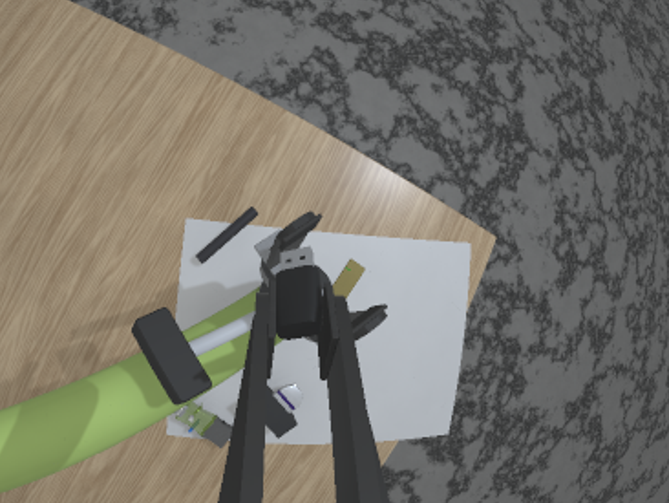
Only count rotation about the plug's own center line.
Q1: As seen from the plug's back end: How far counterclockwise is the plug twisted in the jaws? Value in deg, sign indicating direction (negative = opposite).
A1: 22
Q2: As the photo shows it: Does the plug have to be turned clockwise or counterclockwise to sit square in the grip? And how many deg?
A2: 22 degrees clockwise
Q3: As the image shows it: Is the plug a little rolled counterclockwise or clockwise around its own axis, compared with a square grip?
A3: counterclockwise
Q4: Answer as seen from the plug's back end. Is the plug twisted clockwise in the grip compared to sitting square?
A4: no
